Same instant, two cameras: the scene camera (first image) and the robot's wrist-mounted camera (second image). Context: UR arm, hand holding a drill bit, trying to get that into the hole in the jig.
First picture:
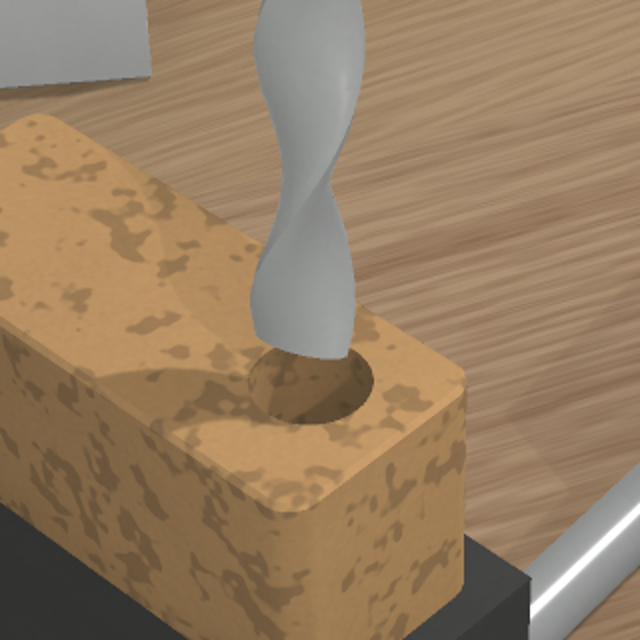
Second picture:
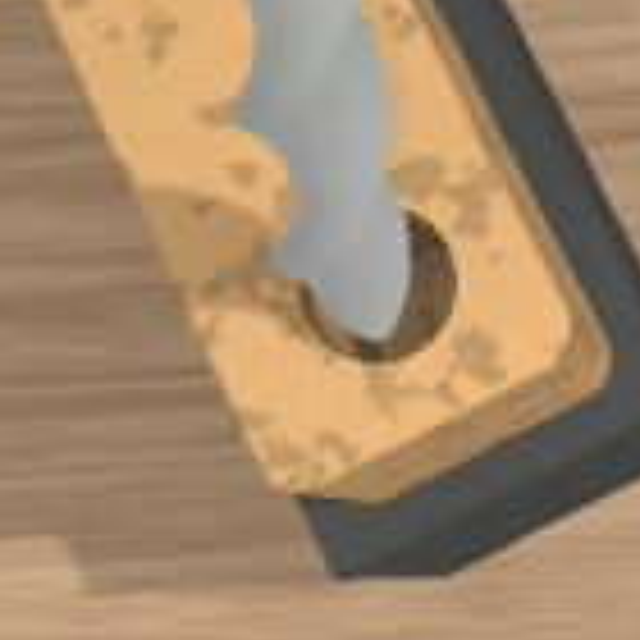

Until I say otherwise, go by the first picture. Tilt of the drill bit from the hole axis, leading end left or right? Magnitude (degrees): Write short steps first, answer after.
Leading end at x=301, y=343
30 mm back along its center line: x=309, y=29
If it were straight, that would be at x=289, y=74
The difference has a component of 22.4 px right
At about 11.81 px/mm, that's 22.4 / 11.81 = 1.9 mm
Its tail end leans asin(1.9 / 30) = 4° that way, so its leading end points left
Answer: left, 4 degrees

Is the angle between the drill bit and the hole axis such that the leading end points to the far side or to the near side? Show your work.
If it were straight, the drill bit would be seen about 48° from end-on
It's seen about 63° from end-on
Its tail end leans 63 - 48 = 15° to the far side, so its leading end points to the near side
Answer: near side

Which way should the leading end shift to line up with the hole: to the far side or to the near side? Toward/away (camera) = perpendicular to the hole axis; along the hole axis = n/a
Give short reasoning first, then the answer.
The first picture: leading end at x=301, y=343, hole at x=310, y=381
The second picture: leading end at x=347, y=287, hole at x=378, y=283
Let g be the gap along the axis, d the offset away from the first picture's camera, and s the offset to the right in the first picture
s ≈ -0.7 mm
In the first picture it looks 3.5 mm out along the axis: 0.74 g + 0.68 d = 3.5
In the second picture it looks 1.3 mm across the axis (down is positive): -0.98 d - 0.21 s = 1.3
Solving: g = 5.8 mm, d = -1.2 mm
Answer: far side
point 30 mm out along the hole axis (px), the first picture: x=299, y=122
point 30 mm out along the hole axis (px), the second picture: x=279, y=228
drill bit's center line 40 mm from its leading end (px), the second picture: x=297, y=47
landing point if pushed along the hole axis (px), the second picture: x=364, y=296
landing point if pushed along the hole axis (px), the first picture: x=303, y=390
